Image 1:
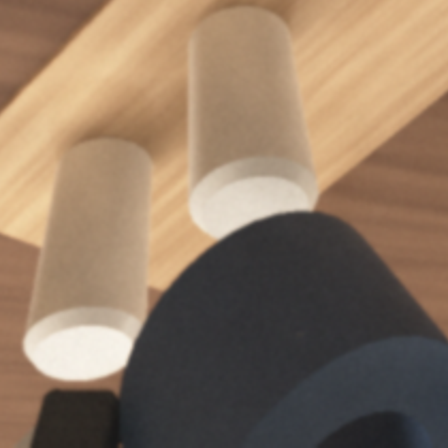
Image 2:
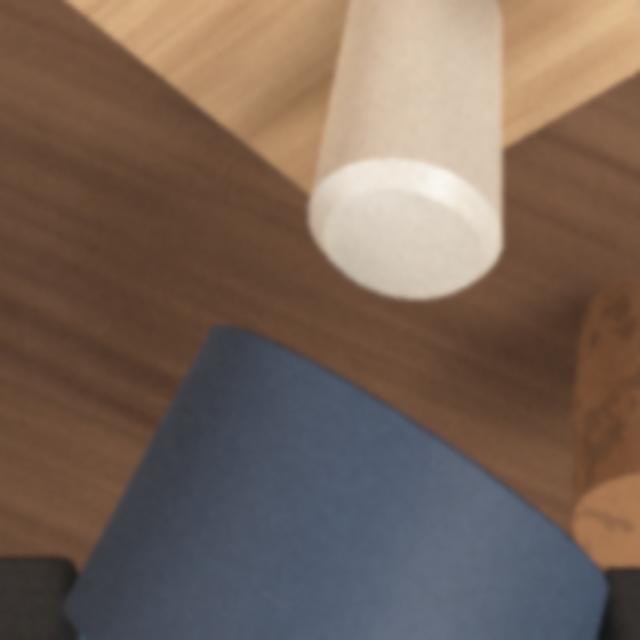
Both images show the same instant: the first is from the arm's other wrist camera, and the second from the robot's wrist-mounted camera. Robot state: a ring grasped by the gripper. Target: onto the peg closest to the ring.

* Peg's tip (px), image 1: (255, 212)
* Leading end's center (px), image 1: (261, 350)
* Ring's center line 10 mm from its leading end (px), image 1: (302, 431)
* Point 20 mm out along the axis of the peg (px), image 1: (272, 391)
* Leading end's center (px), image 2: (394, 450)
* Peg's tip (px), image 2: (402, 245)
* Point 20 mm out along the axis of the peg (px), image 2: (377, 497)
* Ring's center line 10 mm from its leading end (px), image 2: (332, 608)
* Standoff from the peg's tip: 1.64 cm
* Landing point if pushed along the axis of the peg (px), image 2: (411, 252)
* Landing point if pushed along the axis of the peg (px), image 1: (249, 209)
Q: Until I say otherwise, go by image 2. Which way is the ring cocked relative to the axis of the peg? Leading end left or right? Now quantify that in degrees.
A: 19° right
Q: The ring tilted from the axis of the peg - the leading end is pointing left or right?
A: Right
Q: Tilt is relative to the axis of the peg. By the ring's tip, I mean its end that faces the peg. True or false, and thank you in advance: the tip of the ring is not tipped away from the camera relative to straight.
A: True
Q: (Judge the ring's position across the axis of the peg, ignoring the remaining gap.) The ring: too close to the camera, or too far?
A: Too far
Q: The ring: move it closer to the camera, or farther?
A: Closer
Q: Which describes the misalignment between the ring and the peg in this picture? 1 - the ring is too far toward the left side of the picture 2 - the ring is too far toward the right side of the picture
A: 2
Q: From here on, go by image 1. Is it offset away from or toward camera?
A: Toward
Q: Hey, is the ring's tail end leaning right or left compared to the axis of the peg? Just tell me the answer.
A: Right
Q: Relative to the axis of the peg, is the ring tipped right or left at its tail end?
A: Right
